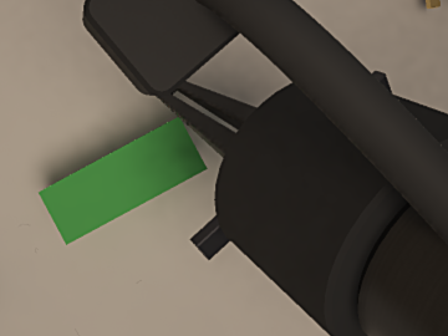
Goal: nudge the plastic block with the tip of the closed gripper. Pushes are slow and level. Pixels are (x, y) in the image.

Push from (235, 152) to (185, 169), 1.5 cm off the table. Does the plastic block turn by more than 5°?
No
